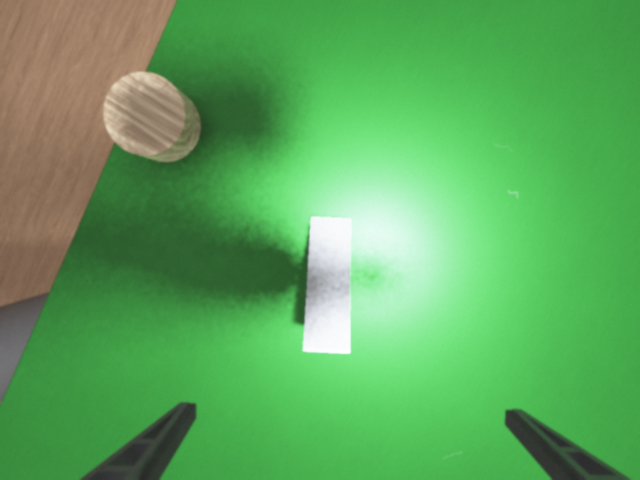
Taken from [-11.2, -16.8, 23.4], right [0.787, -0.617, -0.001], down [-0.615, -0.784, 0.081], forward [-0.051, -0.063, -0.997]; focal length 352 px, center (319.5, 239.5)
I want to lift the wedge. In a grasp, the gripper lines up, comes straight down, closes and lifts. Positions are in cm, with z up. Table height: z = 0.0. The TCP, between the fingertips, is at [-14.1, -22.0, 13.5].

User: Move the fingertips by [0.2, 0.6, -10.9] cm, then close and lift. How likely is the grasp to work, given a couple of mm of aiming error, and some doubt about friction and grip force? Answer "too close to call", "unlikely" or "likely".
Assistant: likely
